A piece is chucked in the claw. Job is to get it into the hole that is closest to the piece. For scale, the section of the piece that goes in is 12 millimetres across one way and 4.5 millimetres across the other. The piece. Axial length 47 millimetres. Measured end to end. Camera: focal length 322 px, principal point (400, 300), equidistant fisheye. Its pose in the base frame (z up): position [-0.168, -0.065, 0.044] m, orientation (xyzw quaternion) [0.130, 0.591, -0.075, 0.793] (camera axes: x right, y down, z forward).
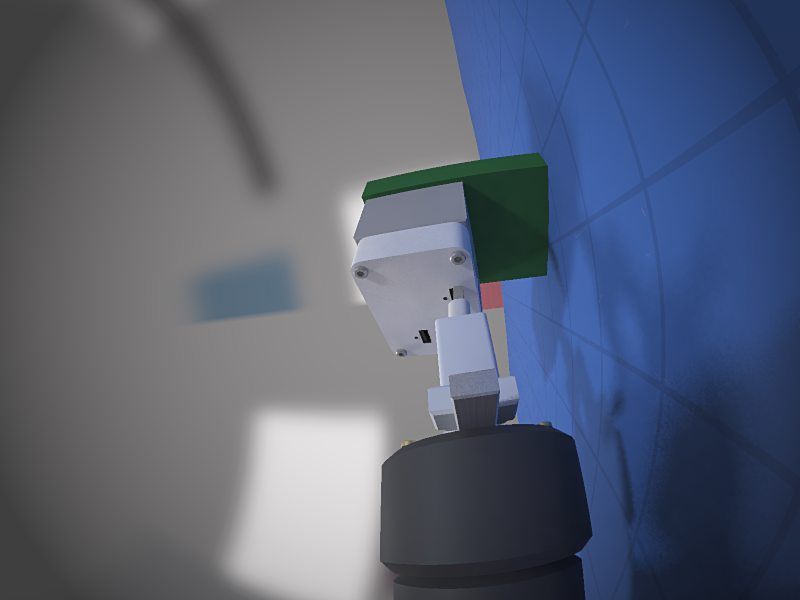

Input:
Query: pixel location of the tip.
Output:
(459, 295)

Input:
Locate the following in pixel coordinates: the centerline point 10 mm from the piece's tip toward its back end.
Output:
(459, 309)

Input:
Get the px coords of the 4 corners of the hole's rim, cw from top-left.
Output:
(448, 288), (459, 287), (463, 304), (453, 306)

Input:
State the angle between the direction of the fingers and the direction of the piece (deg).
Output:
8.8°

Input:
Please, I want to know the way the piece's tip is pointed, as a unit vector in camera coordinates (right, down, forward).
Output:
[0.10, -0.64, 0.76]

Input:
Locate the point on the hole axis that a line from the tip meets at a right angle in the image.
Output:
(456, 298)

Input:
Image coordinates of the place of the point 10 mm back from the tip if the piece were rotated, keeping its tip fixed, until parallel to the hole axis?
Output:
(459, 311)

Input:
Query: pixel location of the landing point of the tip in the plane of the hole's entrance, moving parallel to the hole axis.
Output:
(459, 294)

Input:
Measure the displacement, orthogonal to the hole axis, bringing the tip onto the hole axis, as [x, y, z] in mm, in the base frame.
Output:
[1.5, 0.7, 1.6]

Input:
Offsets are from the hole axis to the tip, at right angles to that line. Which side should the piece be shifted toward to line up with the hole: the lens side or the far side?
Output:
the far side

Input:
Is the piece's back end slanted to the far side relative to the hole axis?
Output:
no

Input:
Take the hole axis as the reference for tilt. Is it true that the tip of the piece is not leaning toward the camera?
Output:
Yes

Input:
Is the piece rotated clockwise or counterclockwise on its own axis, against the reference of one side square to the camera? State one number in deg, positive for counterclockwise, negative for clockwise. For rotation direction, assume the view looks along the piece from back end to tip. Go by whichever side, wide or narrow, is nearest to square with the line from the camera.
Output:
2.6

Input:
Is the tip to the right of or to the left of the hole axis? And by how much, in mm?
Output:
right, 1.4 mm

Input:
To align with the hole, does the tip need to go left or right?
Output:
left

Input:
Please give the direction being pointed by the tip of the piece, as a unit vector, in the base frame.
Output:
[0.55, -0.83, 0.03]

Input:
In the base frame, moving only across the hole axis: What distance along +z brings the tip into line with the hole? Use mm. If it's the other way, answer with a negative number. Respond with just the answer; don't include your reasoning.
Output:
1.6
